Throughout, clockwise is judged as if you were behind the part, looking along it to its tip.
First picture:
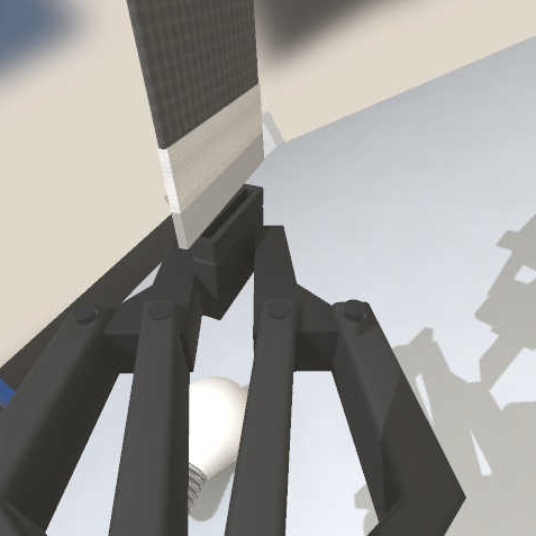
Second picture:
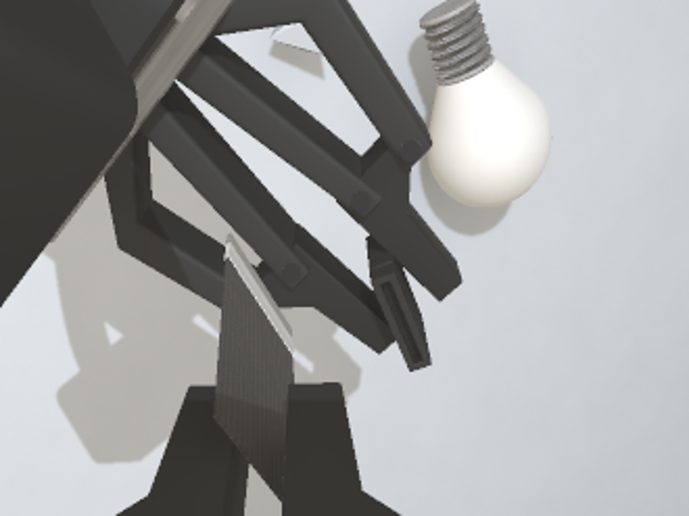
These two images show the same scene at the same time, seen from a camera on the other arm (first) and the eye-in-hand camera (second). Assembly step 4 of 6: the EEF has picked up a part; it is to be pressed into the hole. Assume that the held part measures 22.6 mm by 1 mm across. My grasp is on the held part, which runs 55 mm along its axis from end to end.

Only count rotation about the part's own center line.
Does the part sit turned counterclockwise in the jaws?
Yes

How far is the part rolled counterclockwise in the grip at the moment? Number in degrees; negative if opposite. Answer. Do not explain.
26
